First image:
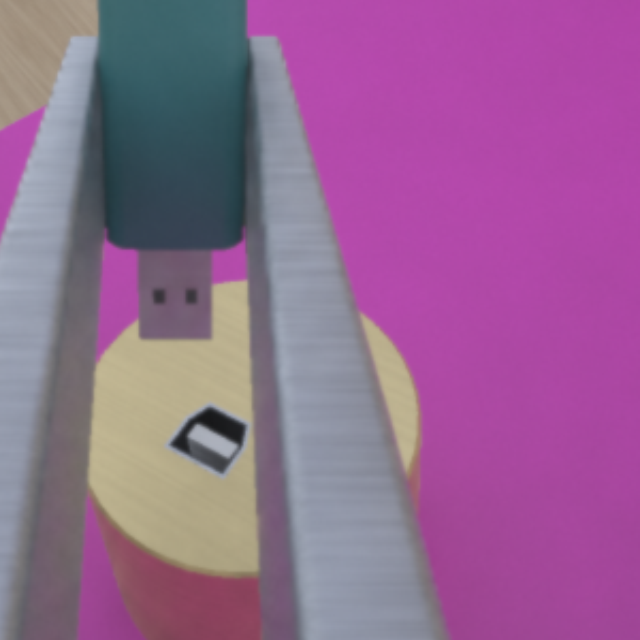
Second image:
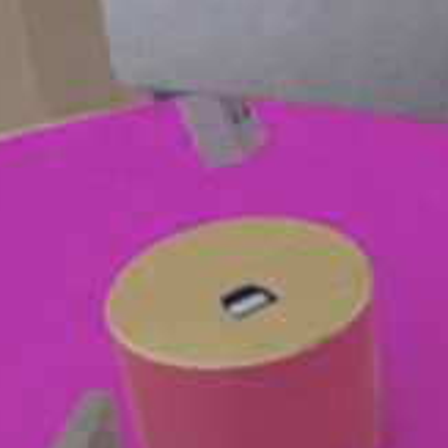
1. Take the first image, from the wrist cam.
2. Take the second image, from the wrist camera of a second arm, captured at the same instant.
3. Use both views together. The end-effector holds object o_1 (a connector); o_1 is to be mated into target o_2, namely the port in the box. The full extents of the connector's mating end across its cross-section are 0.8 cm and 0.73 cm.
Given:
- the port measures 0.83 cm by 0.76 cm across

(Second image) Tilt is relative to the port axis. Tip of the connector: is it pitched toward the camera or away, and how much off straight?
Toward, 14.5°
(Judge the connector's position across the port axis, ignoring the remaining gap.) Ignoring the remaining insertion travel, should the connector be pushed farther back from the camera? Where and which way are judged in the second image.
Yes.
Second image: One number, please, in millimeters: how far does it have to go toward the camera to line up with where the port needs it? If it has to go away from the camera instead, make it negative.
-2.1 mm
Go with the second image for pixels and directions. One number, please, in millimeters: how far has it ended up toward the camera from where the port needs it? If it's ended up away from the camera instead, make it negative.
+2.1 mm
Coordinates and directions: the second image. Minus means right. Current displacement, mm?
-1.3 mm
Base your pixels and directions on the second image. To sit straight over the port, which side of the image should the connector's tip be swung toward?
Left
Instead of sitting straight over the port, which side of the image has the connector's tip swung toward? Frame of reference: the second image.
Right
